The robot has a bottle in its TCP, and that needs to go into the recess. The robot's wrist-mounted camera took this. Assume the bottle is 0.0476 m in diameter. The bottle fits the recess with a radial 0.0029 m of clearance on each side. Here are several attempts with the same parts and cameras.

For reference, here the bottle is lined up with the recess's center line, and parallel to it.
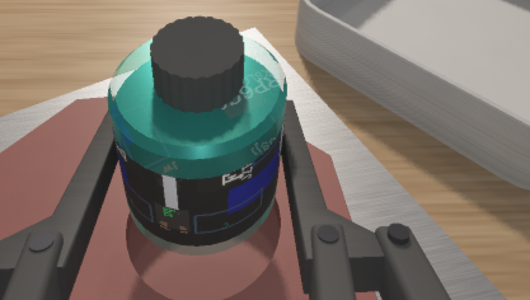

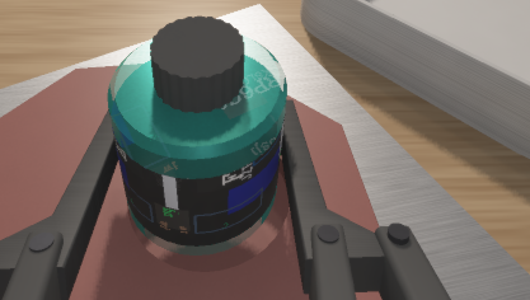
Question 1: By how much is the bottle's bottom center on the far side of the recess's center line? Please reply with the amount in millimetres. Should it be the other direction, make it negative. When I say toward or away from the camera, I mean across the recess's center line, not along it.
-1.0
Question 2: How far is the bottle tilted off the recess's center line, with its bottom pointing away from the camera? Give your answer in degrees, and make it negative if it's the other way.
0
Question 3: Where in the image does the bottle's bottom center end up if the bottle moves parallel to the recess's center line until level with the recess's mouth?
(203, 190)

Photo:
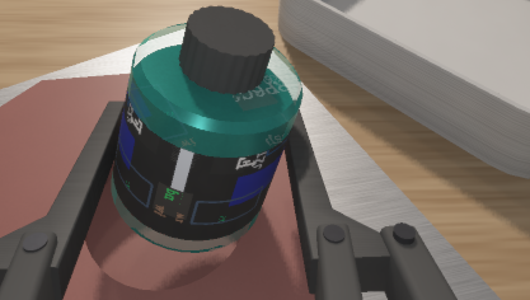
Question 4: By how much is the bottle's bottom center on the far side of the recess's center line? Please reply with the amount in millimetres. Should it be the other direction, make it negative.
-1.8
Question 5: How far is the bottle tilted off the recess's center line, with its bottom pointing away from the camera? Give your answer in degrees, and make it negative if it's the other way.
-6
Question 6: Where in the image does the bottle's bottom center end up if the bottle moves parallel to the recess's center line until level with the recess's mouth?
(189, 204)

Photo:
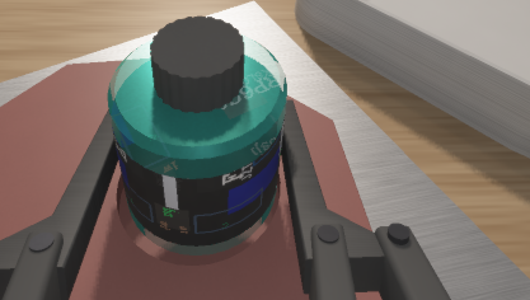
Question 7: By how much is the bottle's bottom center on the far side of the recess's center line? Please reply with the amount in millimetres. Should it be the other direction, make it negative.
-2.3
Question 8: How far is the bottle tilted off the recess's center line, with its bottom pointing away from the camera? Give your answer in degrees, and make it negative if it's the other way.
0
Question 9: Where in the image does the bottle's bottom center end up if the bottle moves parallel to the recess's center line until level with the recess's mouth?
(203, 188)

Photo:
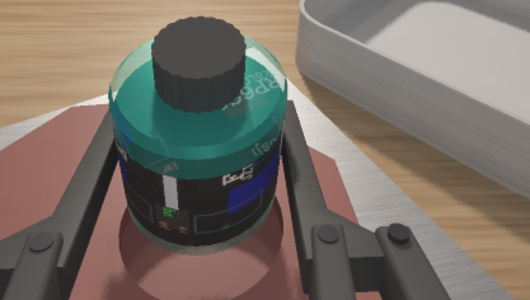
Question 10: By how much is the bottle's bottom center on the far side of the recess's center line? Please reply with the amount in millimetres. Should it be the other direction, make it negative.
+4.3
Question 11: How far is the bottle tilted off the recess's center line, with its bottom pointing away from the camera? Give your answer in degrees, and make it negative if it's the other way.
+7
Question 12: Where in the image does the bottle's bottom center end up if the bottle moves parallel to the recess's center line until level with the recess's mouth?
(203, 210)
